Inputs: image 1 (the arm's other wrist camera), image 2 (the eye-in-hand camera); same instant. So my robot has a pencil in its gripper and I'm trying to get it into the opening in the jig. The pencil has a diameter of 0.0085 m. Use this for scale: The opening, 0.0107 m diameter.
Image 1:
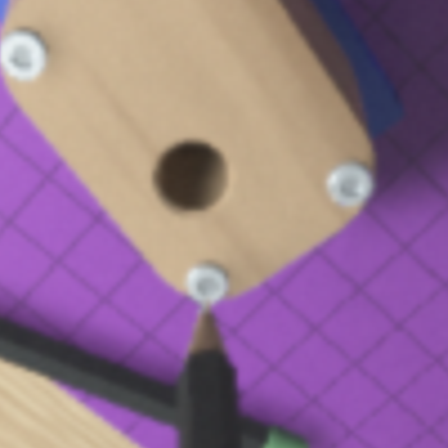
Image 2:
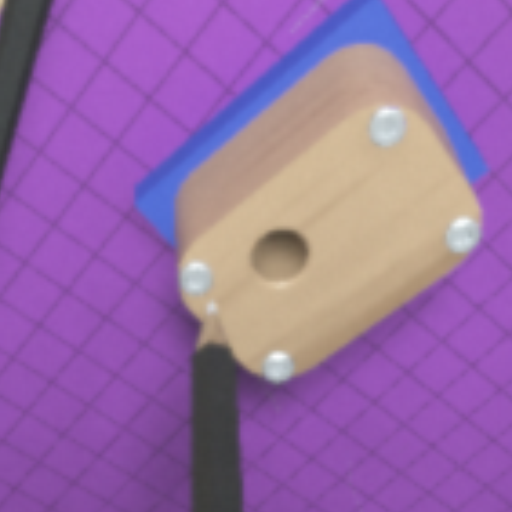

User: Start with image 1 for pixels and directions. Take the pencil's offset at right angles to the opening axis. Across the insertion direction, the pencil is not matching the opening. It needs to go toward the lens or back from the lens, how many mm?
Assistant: Toward the lens, 13.8 mm.
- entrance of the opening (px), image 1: (193,179)
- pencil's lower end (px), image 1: (205,301)
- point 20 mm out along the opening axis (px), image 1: (194,244)
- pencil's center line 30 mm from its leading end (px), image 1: (208,422)
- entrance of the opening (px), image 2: (280,258)
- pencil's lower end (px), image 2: (211,303)
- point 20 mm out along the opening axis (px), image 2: (291,316)
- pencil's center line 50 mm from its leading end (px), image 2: (217,481)
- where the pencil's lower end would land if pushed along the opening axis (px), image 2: (208,272)
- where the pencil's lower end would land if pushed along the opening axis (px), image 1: (205,265)
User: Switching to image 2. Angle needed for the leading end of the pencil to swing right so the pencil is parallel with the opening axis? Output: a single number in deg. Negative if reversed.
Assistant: -2
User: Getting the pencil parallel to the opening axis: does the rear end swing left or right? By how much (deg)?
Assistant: right, 2 degrees
